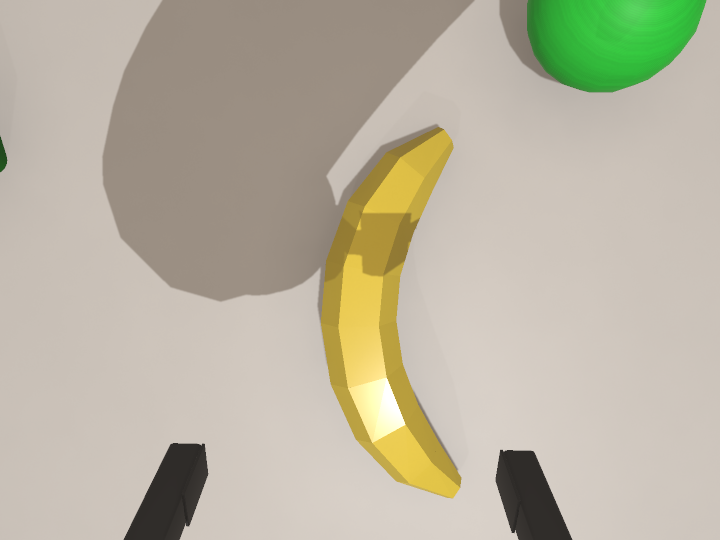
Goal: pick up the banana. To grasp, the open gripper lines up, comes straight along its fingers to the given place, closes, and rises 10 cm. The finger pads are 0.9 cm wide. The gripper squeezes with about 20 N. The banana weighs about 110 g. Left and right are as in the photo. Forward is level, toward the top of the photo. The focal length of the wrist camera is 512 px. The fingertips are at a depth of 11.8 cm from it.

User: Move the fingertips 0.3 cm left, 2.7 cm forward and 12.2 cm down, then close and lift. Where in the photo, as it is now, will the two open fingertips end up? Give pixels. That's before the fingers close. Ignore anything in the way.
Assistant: (277, 291) and (421, 294)

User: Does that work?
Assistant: Yes.

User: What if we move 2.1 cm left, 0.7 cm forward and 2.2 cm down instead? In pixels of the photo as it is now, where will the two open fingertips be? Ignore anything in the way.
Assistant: (153, 398) and (399, 403)

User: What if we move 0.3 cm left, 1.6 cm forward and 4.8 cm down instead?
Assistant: (239, 347) and (447, 352)

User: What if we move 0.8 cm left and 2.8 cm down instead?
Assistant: (209, 418) and (443, 423)

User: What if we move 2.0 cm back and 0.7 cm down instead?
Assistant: (216, 525) and (488, 530)
